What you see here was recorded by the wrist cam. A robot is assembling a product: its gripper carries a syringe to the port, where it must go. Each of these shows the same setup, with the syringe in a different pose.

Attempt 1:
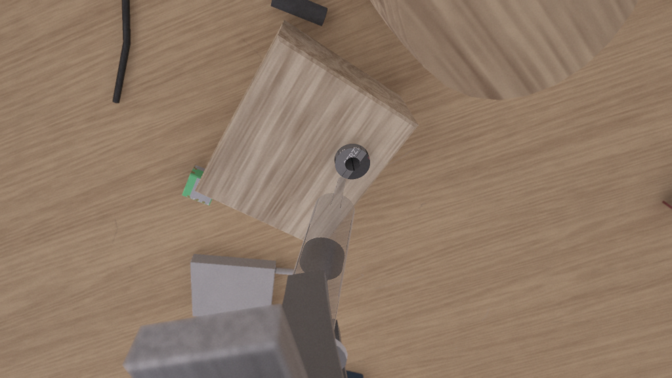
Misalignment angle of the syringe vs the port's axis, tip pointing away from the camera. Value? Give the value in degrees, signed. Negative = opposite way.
-1.3
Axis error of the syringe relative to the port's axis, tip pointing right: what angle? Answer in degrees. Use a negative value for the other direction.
11.8
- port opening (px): [352, 164]

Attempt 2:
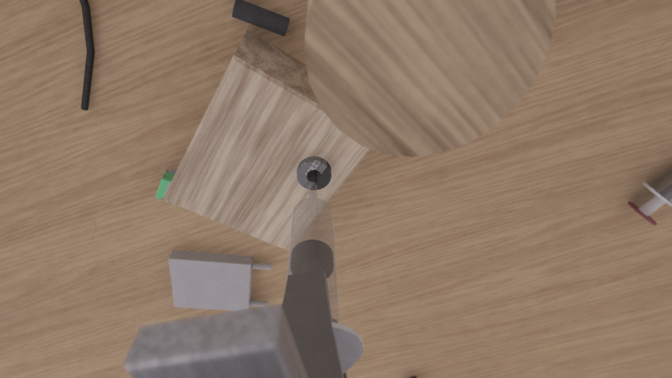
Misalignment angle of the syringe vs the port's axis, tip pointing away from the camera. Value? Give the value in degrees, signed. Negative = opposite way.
4.1
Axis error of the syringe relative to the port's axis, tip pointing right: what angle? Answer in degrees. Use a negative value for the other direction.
0.4
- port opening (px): [314, 176]

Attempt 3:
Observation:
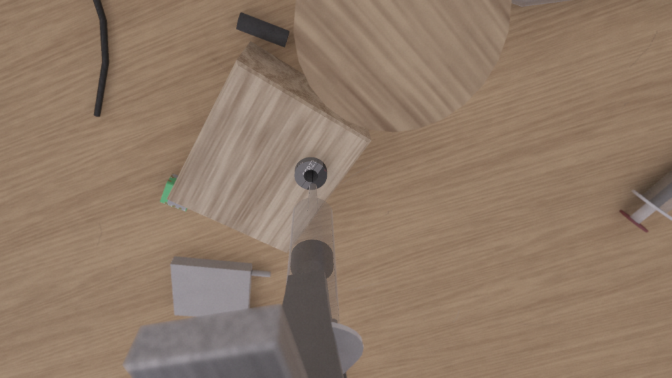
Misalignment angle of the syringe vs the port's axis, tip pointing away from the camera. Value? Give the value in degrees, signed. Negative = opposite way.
-0.1
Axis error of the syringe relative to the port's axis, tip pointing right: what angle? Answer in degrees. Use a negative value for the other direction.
-0.3
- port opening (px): [310, 176]

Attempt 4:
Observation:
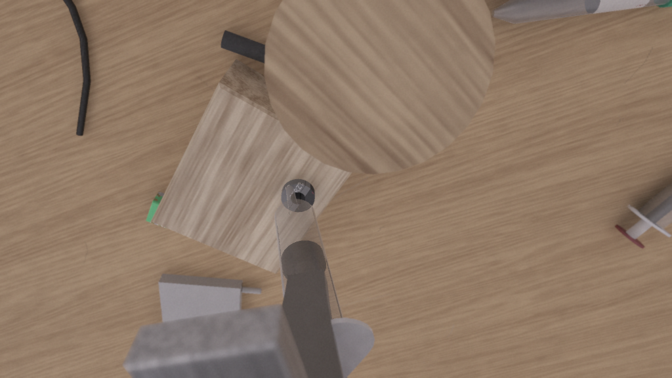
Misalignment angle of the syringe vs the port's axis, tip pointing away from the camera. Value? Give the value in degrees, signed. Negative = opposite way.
1.5
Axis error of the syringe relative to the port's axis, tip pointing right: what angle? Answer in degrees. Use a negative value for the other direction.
-8.7
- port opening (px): [298, 198]

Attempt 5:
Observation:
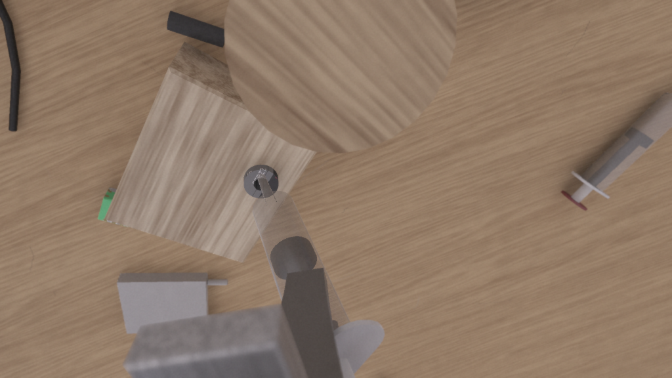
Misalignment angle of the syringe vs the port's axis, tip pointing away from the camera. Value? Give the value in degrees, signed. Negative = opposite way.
-2.7
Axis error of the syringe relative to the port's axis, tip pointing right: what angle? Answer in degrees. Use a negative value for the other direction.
-11.8
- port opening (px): [261, 184]

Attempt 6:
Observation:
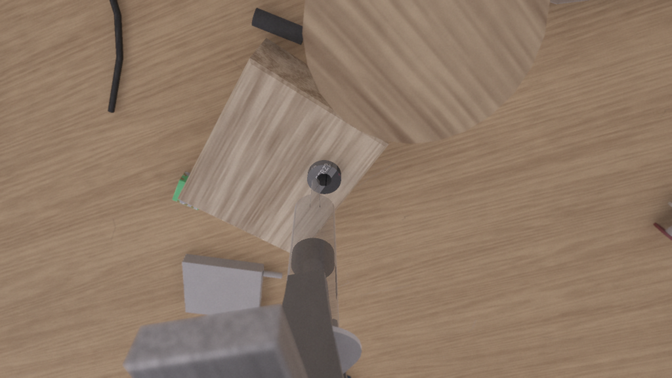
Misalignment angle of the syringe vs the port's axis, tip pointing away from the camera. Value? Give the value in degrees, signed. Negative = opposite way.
-1.1
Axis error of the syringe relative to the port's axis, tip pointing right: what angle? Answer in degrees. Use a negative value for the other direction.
-2.5
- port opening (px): [324, 179]

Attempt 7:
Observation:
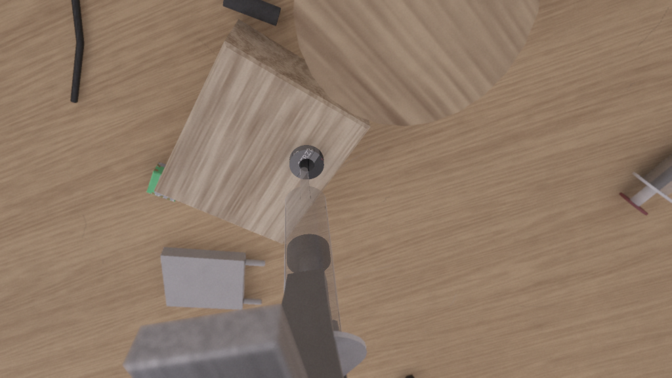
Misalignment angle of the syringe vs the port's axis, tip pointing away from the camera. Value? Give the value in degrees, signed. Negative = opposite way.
-3.5
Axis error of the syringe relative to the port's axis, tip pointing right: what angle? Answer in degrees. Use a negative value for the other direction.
-1.7
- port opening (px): [306, 165]

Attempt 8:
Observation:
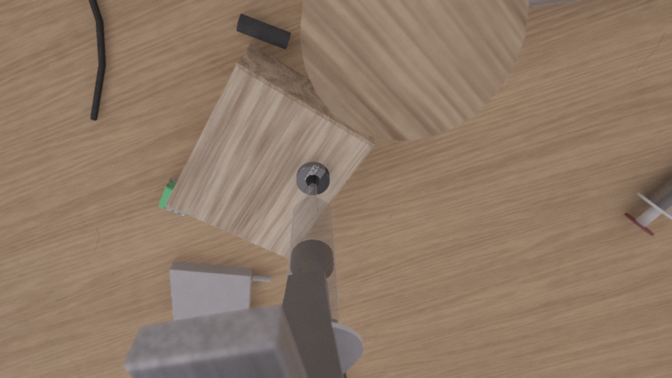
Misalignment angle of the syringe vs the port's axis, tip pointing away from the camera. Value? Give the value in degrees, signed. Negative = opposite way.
0.0
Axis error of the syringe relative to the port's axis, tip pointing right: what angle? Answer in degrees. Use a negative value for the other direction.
0.0
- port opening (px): [313, 181]
